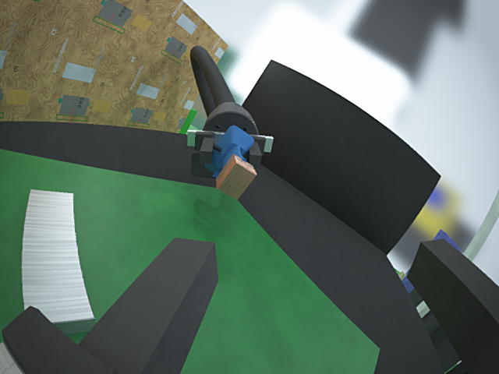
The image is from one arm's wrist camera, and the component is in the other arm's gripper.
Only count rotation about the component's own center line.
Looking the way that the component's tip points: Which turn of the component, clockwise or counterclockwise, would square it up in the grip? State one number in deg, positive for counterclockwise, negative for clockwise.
-29
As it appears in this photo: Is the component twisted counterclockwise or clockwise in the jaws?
Clockwise
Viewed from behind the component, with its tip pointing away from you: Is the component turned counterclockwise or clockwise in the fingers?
Counterclockwise
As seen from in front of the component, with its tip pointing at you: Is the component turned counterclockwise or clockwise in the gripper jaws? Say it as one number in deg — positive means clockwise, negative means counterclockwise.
+29
